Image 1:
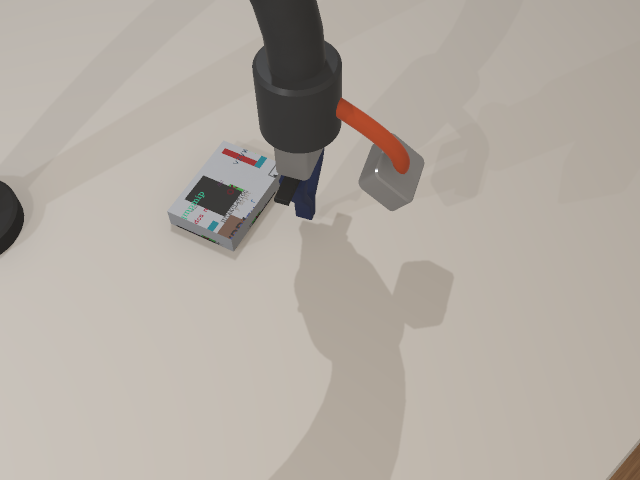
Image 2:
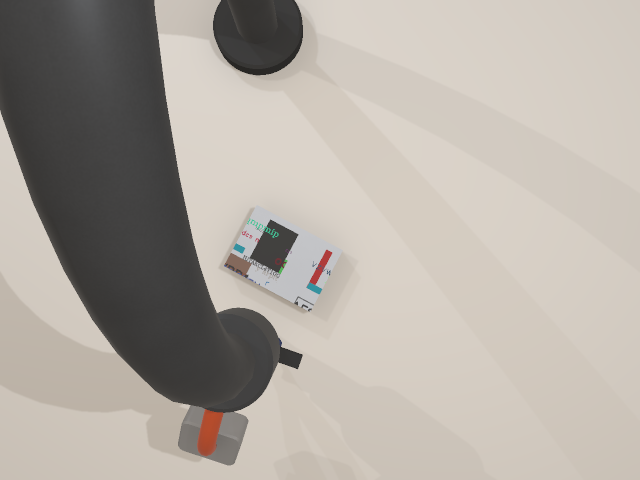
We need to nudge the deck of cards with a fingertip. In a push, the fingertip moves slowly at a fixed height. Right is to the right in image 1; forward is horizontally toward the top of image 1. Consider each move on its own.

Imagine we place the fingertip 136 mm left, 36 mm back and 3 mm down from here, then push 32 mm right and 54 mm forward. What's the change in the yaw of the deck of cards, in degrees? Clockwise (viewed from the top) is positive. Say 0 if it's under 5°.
14

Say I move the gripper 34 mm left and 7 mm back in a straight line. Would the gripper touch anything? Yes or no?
No

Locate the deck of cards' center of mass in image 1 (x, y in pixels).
[228, 194]

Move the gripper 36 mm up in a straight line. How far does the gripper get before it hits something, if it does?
All the way

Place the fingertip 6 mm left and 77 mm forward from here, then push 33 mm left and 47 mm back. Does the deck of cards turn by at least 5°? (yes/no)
yes

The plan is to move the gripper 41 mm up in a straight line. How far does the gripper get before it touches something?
All the way
